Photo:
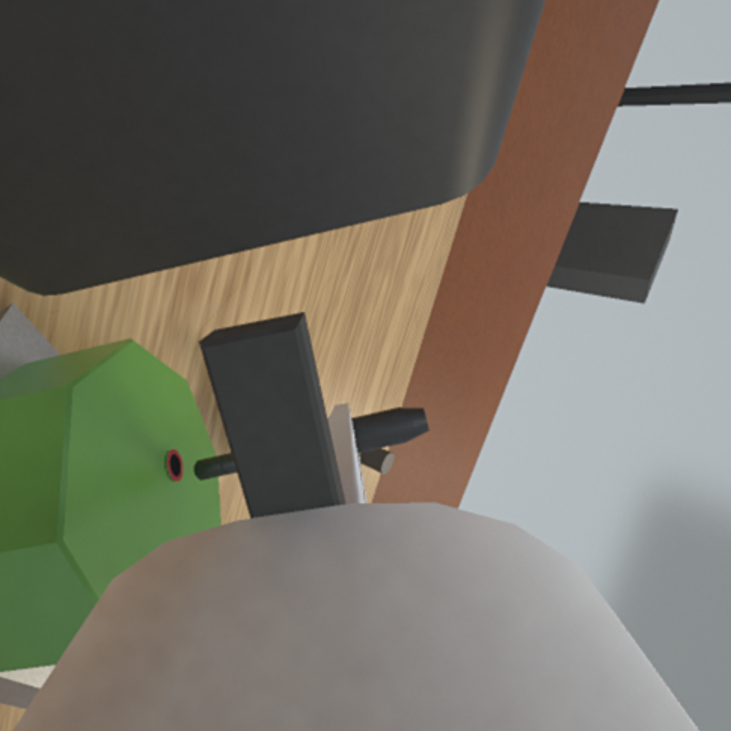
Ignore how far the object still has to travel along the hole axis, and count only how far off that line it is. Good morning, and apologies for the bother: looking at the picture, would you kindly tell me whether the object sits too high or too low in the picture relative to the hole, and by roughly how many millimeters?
Too low, by 2.9 mm
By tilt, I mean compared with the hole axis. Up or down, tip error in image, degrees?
Down 2°
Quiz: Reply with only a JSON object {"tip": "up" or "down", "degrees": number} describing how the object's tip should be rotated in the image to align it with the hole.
{"tip": "up", "degrees": 2}
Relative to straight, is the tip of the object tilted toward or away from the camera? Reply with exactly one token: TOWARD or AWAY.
AWAY
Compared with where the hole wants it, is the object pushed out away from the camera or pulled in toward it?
Pushed out
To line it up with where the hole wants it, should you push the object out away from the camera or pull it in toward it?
Pull in
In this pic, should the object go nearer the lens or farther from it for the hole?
Nearer
